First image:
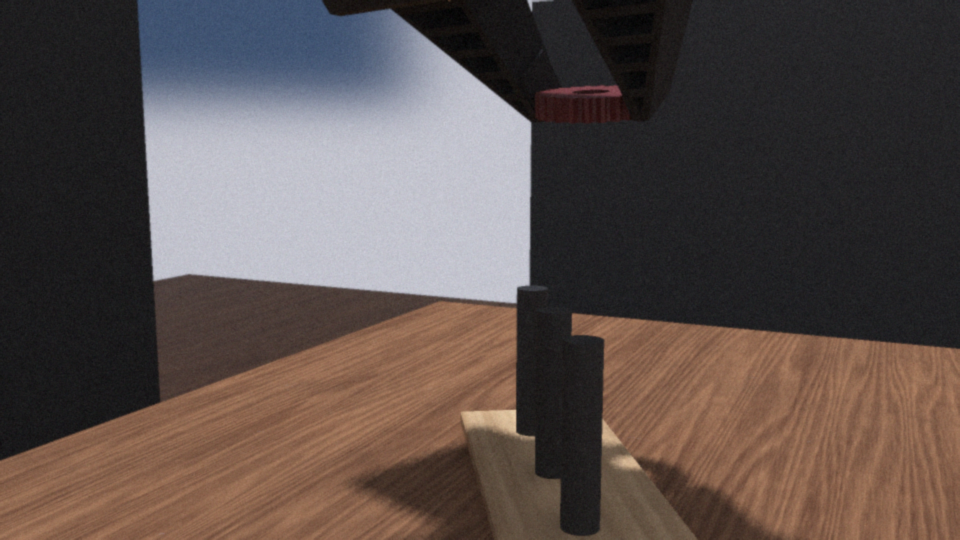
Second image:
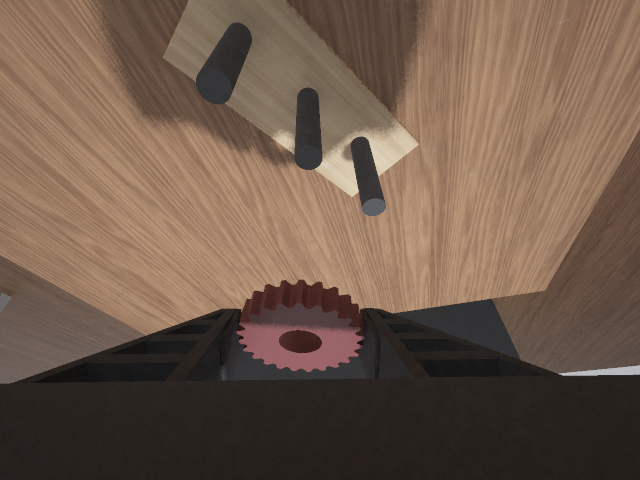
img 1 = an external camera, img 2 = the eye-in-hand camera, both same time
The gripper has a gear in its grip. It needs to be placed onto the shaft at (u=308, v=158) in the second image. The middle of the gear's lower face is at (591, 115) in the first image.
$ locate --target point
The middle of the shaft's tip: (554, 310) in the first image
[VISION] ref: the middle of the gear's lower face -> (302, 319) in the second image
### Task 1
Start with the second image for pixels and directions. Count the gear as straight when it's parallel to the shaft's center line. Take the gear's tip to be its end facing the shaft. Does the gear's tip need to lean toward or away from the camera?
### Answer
It needs to lean toward the camera.
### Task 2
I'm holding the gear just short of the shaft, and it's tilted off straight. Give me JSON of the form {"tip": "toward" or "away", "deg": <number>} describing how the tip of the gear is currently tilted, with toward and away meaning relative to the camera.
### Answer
{"tip": "away", "deg": 8}
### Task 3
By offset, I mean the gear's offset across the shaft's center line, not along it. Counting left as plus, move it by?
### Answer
-2.2 mm
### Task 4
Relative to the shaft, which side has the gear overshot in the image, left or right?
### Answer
Left
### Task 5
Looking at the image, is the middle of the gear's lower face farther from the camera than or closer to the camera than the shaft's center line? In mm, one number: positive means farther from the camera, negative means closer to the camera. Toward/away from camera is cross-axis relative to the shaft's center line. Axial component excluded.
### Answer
16.4
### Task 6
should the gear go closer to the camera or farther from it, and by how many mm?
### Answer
closer to the camera, 16.4 mm
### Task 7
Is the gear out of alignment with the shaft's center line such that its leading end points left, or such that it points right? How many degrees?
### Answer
Right, 4°
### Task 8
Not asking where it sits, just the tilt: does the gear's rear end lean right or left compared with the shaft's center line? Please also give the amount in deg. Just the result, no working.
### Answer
Left, 4°
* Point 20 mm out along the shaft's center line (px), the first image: (555, 253)
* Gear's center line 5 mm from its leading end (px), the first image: (590, 101)
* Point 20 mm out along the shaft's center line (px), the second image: (308, 187)
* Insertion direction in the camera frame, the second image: [-0.03, -0.75, 0.66]
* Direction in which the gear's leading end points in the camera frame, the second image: [0.04, -0.65, 0.76]
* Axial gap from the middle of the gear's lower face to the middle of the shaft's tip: 67.4 mm
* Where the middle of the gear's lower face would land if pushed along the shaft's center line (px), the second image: (303, 187)
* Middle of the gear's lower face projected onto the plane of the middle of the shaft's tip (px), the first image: (587, 304)
